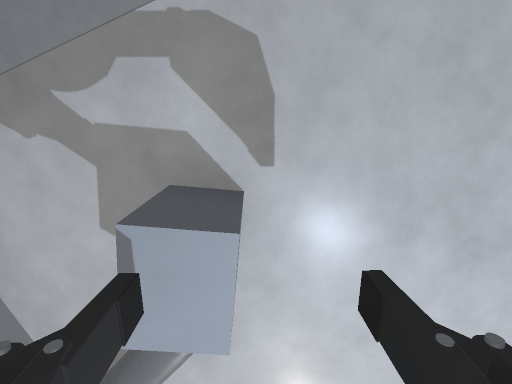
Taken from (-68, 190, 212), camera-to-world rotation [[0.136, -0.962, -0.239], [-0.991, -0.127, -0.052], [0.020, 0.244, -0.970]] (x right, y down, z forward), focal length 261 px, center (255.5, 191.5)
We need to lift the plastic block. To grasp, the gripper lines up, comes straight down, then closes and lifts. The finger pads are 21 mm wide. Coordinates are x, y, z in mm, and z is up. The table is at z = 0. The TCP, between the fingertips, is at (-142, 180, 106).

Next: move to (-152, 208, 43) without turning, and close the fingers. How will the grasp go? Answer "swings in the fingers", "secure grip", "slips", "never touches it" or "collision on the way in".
secure grip

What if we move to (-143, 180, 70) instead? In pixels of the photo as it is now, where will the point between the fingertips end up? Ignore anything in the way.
(251, 256)

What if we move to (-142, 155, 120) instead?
(310, 318)

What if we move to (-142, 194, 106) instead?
(222, 288)

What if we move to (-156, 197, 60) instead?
(222, 263)
